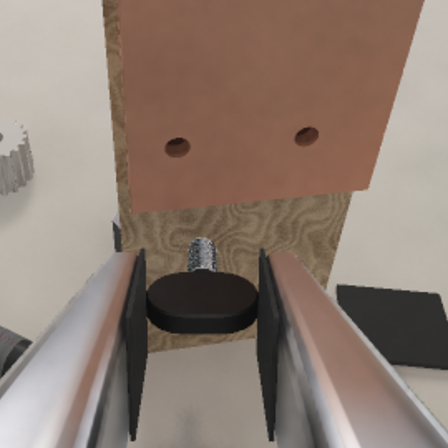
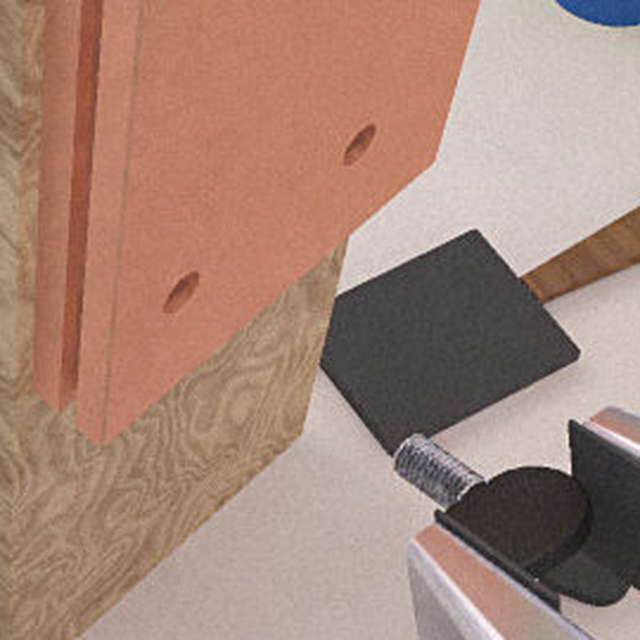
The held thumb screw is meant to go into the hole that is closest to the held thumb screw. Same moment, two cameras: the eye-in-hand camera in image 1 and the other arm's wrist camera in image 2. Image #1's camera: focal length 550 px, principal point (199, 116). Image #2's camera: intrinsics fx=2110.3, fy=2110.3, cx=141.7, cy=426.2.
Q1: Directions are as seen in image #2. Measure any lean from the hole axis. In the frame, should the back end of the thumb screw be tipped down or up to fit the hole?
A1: down
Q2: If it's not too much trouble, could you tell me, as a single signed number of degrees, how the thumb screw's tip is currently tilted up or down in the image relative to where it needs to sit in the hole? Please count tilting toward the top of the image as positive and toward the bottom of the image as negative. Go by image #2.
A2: -2.4°
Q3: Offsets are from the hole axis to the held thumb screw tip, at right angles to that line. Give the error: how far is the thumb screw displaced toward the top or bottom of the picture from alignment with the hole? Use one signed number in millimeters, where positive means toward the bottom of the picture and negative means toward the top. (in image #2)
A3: -1.7 mm
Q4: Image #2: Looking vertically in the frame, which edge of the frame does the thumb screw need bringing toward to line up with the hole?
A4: The bottom edge
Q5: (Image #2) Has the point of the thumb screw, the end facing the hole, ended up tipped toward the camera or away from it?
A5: Away from it
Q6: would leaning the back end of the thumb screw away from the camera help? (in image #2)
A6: yes
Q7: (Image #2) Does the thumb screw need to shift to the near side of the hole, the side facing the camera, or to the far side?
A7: far
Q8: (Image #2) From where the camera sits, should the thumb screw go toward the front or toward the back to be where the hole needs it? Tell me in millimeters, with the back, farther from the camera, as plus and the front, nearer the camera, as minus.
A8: +3.1 mm
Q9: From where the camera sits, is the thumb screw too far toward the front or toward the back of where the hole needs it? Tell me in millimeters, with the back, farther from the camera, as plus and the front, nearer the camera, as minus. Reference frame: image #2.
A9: -3.1 mm
